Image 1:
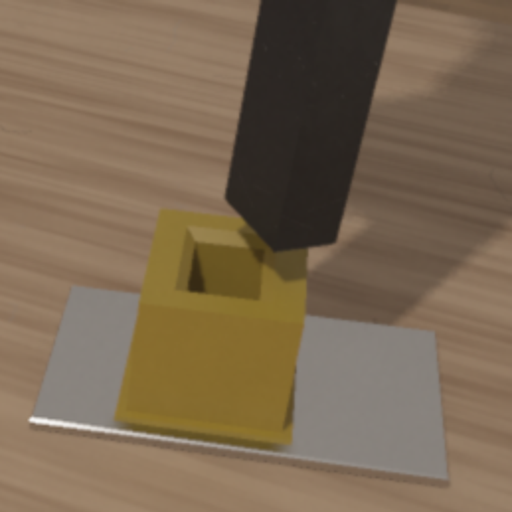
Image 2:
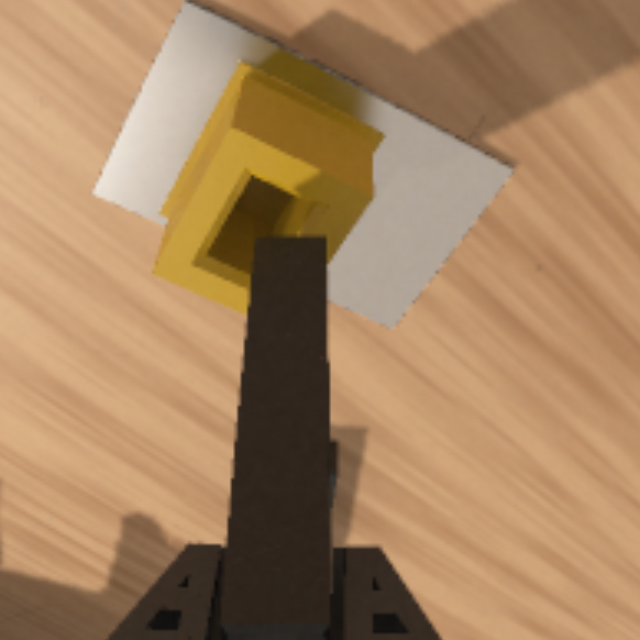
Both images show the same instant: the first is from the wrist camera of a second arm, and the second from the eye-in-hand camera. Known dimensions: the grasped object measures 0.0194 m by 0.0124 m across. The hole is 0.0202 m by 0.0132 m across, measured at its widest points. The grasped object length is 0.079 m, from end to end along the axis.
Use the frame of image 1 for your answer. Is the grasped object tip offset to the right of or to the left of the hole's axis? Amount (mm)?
right, 8 mm
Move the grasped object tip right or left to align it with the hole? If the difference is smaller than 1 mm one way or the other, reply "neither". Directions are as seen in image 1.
left
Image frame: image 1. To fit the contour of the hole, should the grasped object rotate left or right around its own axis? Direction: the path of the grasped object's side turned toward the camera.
left
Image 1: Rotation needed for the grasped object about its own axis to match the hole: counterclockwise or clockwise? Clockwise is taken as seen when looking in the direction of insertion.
clockwise
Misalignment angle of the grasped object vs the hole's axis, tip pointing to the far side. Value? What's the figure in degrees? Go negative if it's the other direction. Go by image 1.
0.0
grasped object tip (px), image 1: [278, 224]
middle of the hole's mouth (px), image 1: [227, 262]
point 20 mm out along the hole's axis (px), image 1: [244, 160]
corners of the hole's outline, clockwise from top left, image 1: [196, 231], [266, 240], [261, 295], [187, 285]
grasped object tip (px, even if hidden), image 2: [293, 278]
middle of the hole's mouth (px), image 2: [258, 236]
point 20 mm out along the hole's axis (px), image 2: [248, 300]
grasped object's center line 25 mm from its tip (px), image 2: [289, 371]
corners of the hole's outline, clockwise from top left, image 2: [250, 179], [315, 210], [265, 288], [204, 260]
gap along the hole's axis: 9 mm
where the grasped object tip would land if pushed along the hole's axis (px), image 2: [295, 252]
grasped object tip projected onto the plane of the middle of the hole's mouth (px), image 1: [270, 266]
